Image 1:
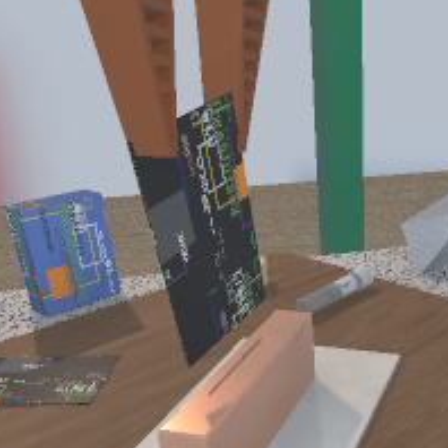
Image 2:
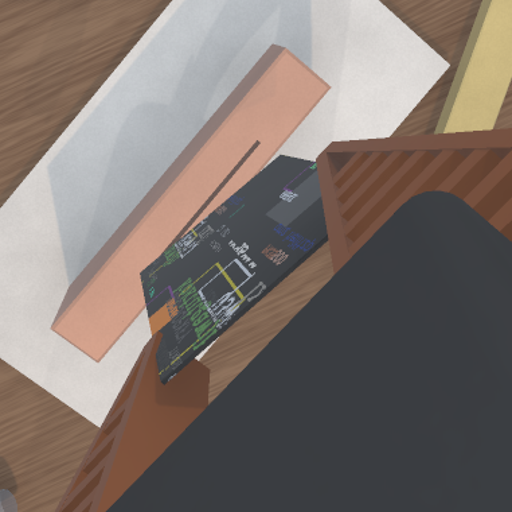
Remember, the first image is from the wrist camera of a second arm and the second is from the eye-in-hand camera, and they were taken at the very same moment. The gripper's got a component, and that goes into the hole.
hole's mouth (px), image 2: [204, 206]
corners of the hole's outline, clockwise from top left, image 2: [255, 141], [259, 144], [153, 270], [149, 267]
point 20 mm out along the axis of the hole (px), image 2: [205, 224]
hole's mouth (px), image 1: [237, 364]
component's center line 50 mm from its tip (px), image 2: [244, 242]

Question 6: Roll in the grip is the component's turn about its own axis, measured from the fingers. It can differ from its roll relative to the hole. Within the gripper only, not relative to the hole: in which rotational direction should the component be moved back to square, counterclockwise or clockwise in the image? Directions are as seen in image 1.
Counterclockwise

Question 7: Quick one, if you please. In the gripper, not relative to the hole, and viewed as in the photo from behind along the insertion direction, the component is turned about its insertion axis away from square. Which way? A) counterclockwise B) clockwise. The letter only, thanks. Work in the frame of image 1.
B
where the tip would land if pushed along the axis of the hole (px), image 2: [210, 198]
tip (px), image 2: [212, 213]
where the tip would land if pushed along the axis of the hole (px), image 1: [234, 367]
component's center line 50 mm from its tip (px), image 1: [205, 217]

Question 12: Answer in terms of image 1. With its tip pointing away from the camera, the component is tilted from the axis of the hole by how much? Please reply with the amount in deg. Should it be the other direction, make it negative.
9

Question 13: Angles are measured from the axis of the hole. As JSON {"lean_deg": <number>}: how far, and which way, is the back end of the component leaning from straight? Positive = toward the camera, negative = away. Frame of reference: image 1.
{"lean_deg": 9}

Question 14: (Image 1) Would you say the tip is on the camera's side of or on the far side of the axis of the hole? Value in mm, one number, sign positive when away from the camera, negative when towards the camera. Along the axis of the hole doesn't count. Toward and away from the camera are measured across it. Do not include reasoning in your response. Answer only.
-2.8

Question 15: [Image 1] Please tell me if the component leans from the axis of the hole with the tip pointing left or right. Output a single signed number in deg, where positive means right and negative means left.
4

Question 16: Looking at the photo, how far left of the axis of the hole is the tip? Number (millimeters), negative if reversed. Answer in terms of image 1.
1.5

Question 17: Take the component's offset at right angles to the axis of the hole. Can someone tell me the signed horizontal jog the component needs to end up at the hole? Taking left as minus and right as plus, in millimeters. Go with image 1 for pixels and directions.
+1.5 mm
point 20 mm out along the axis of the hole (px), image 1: [232, 321]
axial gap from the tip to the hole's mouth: 17.0 mm
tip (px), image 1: [229, 331]

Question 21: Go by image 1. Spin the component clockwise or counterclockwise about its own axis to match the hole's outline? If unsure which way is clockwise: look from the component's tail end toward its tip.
counterclockwise

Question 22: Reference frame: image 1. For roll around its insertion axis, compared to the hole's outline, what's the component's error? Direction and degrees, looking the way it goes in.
Clockwise 12°
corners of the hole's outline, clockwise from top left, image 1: [259, 339], [262, 339], [211, 394], [208, 394]
